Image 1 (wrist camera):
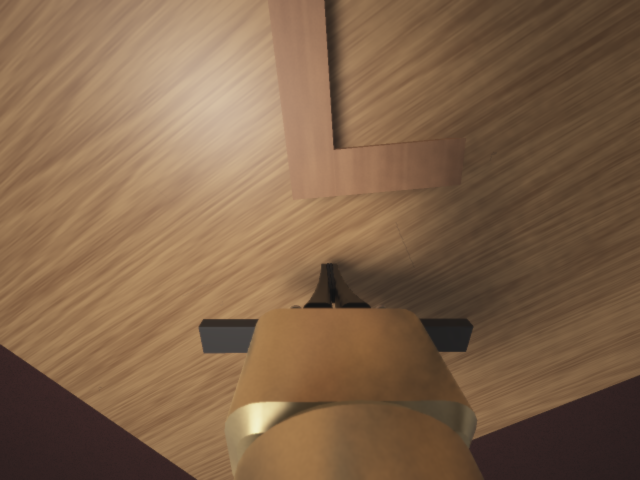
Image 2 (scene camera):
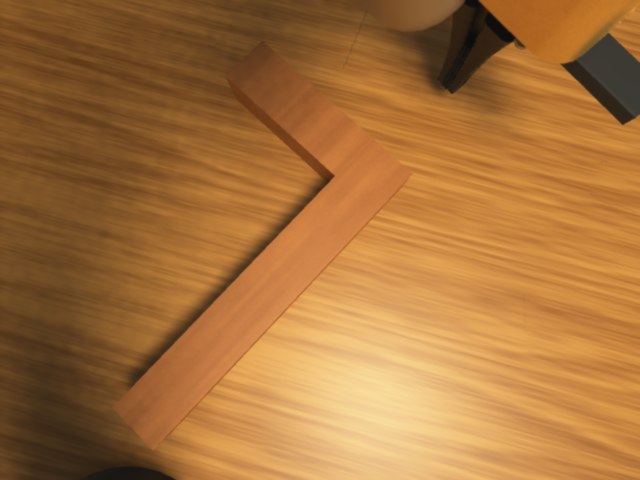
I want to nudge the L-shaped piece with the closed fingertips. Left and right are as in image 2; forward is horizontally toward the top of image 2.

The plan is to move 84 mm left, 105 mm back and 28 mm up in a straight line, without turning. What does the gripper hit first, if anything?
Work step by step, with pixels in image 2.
Path of the gripper's tip: (451, 81) to (260, 309)
Height above the table: 13 mm to 42 mm
Nothing is in the way.
Answer: Nothing
